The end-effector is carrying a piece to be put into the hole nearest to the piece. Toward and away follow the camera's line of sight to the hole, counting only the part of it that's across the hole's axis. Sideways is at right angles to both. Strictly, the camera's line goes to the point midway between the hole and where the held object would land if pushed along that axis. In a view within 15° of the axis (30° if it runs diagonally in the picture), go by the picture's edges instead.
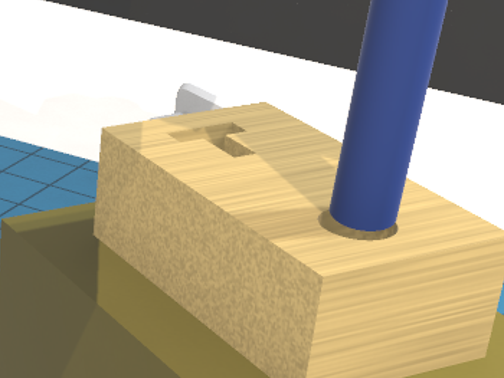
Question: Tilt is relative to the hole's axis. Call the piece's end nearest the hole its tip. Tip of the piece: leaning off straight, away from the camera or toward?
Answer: Away

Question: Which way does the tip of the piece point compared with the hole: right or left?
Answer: Left

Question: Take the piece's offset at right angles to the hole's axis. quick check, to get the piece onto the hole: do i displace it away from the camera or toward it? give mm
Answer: toward the camera, 1.8 mm
